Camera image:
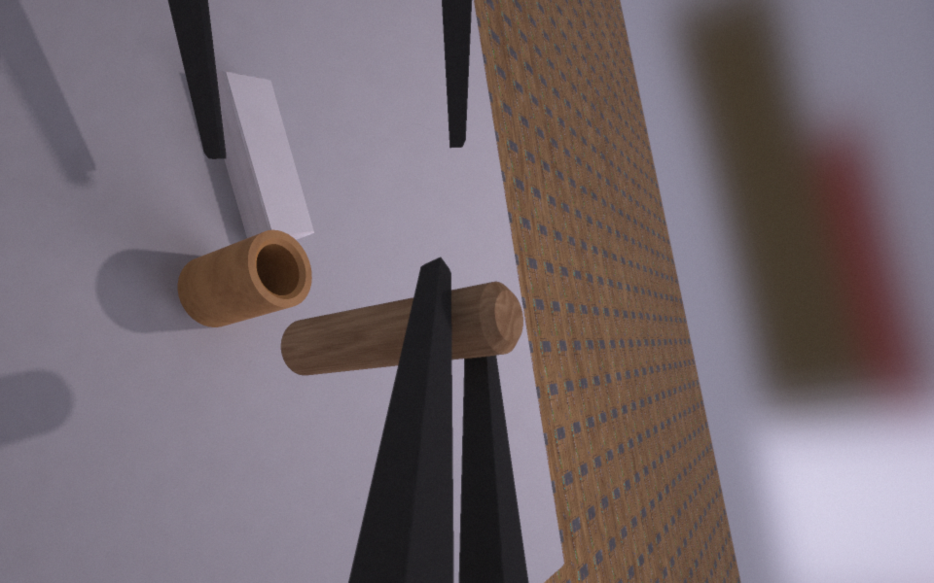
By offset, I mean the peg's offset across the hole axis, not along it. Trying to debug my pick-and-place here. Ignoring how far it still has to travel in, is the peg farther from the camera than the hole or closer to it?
Closer
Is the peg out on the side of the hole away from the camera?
No
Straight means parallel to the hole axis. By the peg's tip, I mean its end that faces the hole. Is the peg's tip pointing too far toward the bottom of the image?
No
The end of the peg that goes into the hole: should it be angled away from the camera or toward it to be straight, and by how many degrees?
Toward the camera, 5°
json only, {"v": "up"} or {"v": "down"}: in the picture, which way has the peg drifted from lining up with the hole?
{"v": "down"}
